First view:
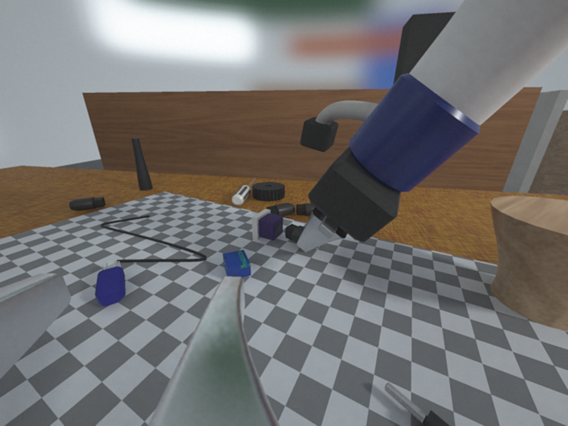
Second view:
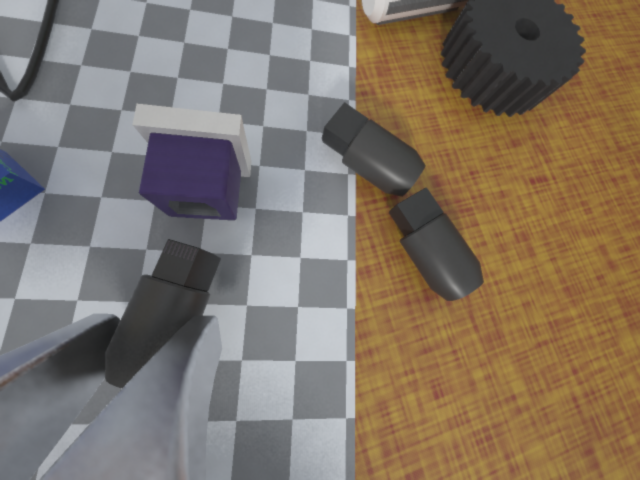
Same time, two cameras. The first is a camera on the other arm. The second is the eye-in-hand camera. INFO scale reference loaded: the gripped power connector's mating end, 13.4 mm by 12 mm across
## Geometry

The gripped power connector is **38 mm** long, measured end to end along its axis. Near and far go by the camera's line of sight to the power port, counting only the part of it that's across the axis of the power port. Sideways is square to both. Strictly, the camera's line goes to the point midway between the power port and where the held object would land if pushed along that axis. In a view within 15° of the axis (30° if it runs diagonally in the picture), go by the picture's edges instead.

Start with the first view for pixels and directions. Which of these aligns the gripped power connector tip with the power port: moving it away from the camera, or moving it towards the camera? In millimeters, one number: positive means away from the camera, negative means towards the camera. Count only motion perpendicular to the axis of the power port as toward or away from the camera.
-1.2
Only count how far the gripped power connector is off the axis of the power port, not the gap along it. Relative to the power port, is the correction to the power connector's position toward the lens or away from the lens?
Toward the lens
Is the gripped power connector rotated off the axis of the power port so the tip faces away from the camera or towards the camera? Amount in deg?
13° away
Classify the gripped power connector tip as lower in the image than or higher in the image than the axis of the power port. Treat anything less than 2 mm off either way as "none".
none
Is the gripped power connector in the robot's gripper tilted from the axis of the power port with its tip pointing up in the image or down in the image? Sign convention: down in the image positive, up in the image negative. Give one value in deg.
-7
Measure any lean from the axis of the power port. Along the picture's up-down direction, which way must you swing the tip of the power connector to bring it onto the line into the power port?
Downward
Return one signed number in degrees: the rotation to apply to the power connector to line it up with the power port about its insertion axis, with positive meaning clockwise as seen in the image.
8
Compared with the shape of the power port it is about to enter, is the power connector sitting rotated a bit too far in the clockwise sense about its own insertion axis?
No
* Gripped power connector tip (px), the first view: (289, 230)
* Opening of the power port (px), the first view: (278, 228)
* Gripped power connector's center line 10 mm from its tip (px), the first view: (296, 233)
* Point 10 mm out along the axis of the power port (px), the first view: (286, 230)
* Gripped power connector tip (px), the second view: (193, 248)
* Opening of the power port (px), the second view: (193, 208)
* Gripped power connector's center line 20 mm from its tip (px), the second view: (165, 314)
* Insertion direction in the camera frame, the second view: [0.02, -0.97, 0.23]
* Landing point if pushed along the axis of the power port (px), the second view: (198, 209)
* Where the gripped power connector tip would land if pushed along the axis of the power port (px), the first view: (279, 227)
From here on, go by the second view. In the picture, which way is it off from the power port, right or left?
right
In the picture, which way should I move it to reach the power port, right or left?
left
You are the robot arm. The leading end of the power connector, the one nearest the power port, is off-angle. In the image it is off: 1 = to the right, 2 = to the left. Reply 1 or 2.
1
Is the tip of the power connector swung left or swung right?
It's swung right.
